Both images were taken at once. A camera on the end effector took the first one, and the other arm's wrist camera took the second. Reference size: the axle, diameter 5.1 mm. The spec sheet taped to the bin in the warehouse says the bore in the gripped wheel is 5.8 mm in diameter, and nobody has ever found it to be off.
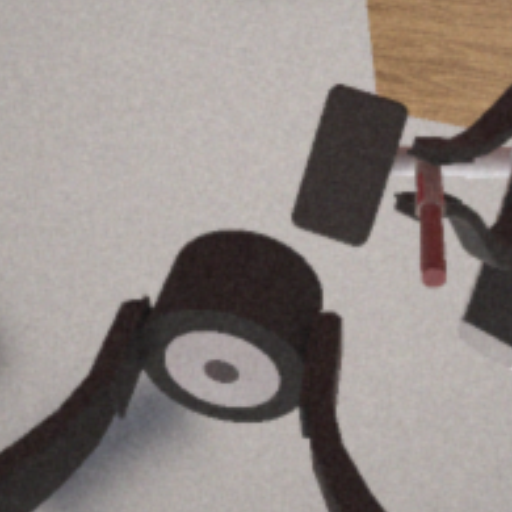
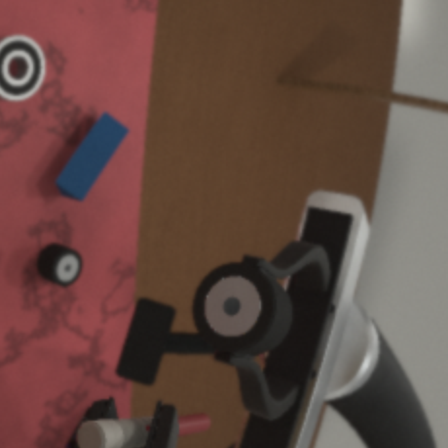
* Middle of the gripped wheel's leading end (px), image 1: (247, 287)
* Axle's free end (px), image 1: (433, 278)
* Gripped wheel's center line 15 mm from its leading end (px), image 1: (228, 349)
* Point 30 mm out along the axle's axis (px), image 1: (438, 402)
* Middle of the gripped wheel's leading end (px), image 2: (231, 306)
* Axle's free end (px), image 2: (202, 422)
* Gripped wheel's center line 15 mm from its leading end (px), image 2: (248, 312)
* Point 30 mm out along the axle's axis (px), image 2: (239, 415)
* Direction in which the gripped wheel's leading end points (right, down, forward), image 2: [-0.42, -0.14, -0.89]
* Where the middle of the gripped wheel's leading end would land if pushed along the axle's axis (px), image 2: (217, 300)
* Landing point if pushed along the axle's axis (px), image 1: (258, 248)

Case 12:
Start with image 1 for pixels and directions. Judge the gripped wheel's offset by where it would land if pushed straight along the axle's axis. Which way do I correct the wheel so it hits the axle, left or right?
right

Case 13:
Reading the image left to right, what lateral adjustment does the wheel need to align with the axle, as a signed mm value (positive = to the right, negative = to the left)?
+34 mm

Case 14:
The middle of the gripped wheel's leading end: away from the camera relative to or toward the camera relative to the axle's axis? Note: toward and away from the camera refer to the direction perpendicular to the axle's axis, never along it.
Toward

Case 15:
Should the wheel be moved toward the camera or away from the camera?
away from the camera
